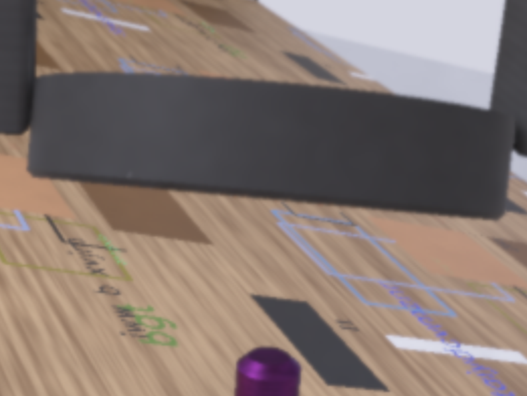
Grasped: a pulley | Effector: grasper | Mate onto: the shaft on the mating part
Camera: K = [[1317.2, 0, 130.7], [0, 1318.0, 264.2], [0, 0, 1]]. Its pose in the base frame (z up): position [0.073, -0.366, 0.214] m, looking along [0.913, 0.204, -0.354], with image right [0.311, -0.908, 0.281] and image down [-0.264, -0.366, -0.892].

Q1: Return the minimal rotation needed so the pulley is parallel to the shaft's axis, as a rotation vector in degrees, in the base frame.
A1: [2, -18, 5]
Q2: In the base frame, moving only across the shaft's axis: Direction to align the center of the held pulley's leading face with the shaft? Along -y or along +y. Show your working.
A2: Move right ≈ 2.2 mm, along [0.20, -0.95, 0.26]
Move to the far side ≈ 0.7 mm, along [0.98, 0.22, 0.03]
y: 2.2 × -0.95 + 0.7 × 0.22 = -1.9 mm
So: -y
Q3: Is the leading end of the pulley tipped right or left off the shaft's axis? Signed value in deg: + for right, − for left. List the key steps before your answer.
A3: Leading end at [261, 199]
10 mm back along its center line: [269, 113]
If it were straight, that would be at [266, 116]
The difference has a component of 3.0 px right
At about 8.68 px/mm, that's 3.0 / 8.68 = 0.3 mm
Its rear end leans asin(0.3 / 10) = 2° that way, so its leading end points left
So: -2
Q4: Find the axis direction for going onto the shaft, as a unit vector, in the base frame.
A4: [0.09, -0.24, -0.97]
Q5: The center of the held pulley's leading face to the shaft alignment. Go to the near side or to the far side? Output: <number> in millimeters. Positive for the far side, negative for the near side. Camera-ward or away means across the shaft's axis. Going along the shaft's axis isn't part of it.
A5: +0.7
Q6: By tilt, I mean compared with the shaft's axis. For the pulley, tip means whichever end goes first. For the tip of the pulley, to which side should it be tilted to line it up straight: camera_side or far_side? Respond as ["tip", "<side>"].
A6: ["tip", "far_side"]
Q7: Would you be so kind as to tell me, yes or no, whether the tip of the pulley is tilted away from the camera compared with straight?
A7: No
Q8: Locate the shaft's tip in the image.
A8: [269, 355]
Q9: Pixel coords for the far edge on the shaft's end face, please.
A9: [269, 346]
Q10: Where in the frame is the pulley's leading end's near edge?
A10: [262, 198]
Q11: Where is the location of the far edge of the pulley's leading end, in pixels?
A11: [260, 199]
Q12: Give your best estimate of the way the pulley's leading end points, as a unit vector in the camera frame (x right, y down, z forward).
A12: [-0.09, 0.99, 0.06]
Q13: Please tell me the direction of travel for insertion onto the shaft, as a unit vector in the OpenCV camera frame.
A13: [-0.02, 0.93, 0.37]
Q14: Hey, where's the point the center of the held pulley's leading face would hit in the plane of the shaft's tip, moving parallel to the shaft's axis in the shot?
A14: [251, 356]
